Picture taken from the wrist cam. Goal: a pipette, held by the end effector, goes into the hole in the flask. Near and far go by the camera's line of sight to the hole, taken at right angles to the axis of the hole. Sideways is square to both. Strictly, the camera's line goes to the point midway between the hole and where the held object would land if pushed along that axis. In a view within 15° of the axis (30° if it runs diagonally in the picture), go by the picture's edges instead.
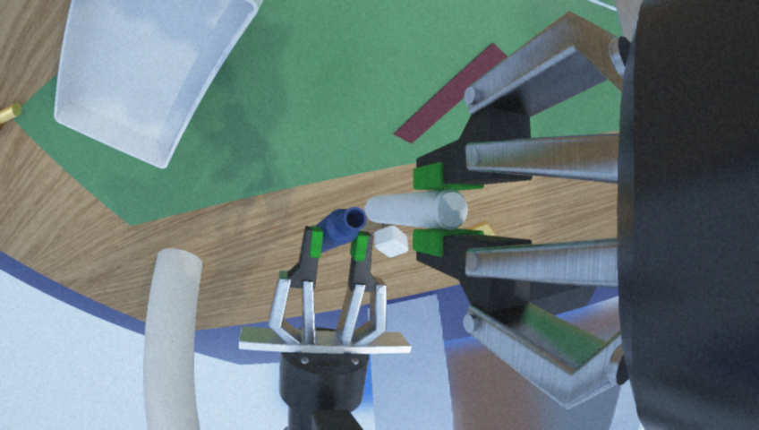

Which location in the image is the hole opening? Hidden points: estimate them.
(355, 218)
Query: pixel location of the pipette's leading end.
(364, 209)
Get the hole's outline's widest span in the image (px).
19 px
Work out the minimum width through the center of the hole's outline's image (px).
18 px
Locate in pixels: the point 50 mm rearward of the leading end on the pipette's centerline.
(403, 209)
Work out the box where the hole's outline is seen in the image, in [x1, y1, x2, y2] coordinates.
[346, 209, 364, 227]
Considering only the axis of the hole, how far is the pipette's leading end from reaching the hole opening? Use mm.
10.4 mm
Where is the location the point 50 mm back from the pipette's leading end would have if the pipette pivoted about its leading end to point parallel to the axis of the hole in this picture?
(404, 185)
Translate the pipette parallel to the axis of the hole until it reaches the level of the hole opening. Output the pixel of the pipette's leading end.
(358, 212)
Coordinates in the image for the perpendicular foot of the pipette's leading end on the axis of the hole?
(361, 215)
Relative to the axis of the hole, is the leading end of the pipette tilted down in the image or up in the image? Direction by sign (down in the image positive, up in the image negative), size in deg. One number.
-10
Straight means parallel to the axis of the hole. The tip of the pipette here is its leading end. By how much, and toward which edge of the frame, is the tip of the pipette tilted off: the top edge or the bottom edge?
10° toward the top edge
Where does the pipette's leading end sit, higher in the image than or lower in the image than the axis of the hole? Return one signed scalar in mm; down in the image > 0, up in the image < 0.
-1.8
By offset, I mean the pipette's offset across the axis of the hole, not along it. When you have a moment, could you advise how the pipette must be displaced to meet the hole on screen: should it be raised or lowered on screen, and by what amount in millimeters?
Lowered, 1.8 mm
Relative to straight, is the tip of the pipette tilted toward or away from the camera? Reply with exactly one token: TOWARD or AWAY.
AWAY
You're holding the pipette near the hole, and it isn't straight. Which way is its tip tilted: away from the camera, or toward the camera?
away
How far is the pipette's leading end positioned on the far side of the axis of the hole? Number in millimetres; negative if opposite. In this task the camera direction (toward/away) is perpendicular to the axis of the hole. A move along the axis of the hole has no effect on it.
+3.4
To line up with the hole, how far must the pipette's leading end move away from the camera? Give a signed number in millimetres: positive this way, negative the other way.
-3.4
